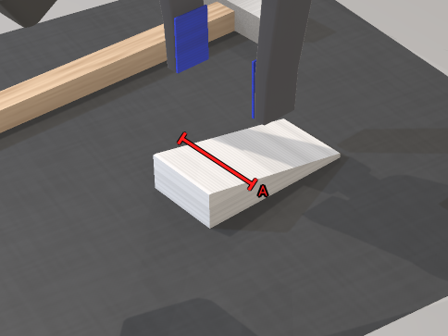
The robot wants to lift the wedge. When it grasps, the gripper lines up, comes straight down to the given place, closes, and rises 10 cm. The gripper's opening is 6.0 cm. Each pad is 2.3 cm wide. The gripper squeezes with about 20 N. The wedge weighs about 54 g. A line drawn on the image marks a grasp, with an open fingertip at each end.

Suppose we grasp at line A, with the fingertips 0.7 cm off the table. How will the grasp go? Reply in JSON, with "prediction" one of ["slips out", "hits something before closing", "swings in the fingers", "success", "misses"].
{"prediction": "hits something before closing"}
